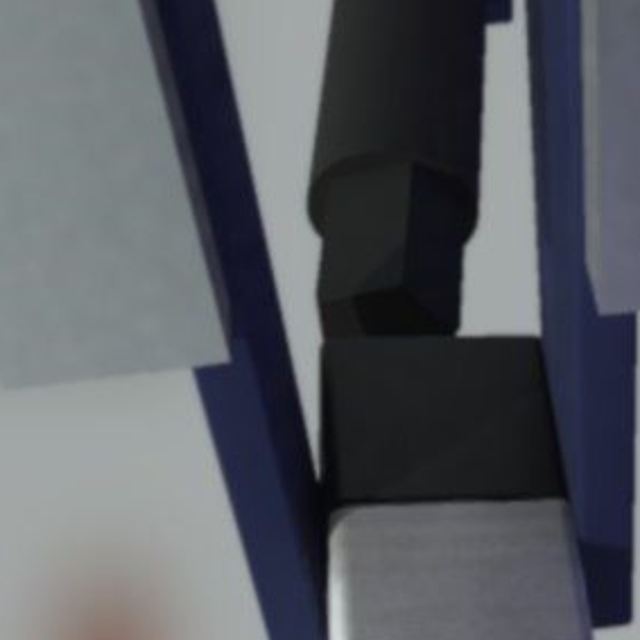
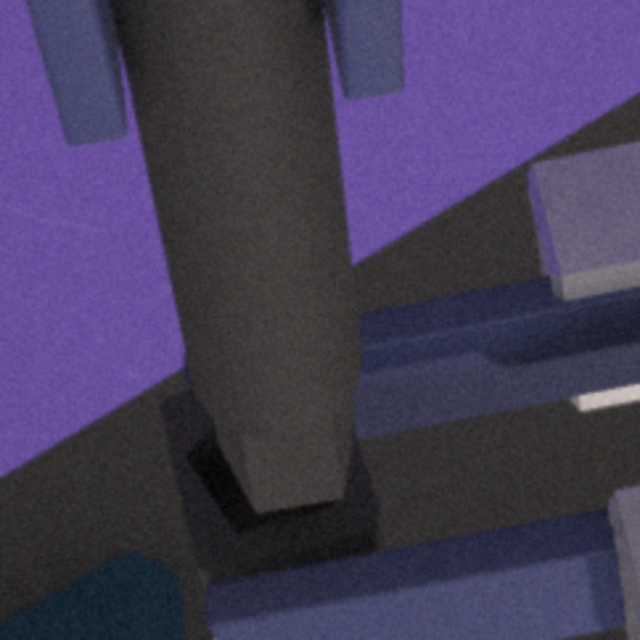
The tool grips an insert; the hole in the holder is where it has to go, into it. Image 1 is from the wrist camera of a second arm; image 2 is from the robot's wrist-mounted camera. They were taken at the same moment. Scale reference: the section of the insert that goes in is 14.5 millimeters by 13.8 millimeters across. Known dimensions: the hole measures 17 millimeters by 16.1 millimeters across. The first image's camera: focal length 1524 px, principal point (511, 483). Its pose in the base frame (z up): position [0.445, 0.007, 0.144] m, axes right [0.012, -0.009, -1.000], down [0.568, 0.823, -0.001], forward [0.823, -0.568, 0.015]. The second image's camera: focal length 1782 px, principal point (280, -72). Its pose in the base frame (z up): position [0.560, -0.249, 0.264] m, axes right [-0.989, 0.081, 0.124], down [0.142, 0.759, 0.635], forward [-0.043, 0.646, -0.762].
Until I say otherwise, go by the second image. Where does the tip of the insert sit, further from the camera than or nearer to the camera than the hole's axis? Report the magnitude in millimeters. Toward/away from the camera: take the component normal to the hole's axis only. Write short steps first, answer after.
The second image: leading end at (291, 455), hole at (267, 458)
The first image: leading end at (382, 333), hole at (427, 404)
Let g be the gap along the axis, d the offset away from the second image's camera, and s the offset to the right in the second image
s ≈ 2.5 mm
In the second image it looks -0.1 mm out along the axis: 0.44 g + 0.9 d - 0.01 s = -0.1
In the first image it looks 7.3 mm out along the axis: 0.79 g - 0.01 d + 0.61 s = 7.3
Solving: g = 7.3 mm, d = -3.6 mm
=> Nearer, 3.6 mm
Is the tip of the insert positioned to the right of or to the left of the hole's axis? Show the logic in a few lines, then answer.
Leading end at (291, 455), hole at (267, 458)
Gap along the axis ≈ 7.2 mm
Pushed straight in, it lands at (295, 486)
Its miss has a component of 23.8 px to the right
Scale that way ≈ 9.38 px/mm
Offset = 23.8 / 9.38 = 2.5 mm
=> Right
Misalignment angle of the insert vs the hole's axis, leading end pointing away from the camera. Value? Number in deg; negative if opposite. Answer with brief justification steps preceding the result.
Leading end at (291, 455)
50 mm back along its center line: (237, 121)
If it were straight, that would be at (255, 180)
The difference has a component of 64.1 px further from the camera
At about 9.73 px/mm, that's 64.1 / 9.73 = 6.6 mm
Its rear end leans asin(6.6 / 50) = 8° that way, so its leading end points nearer to the camera
=> -8
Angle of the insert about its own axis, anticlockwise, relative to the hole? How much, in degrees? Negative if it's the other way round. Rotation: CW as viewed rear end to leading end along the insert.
-6
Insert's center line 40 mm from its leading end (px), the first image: (405, 62)
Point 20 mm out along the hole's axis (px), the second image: (253, 367)
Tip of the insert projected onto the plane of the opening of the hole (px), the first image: (387, 391)
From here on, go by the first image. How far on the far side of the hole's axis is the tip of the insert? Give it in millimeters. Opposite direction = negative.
-2.5
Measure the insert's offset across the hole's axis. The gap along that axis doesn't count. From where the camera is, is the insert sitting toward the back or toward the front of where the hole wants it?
front
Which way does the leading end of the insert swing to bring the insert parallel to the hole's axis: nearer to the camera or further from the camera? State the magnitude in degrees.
Further, 1 deg
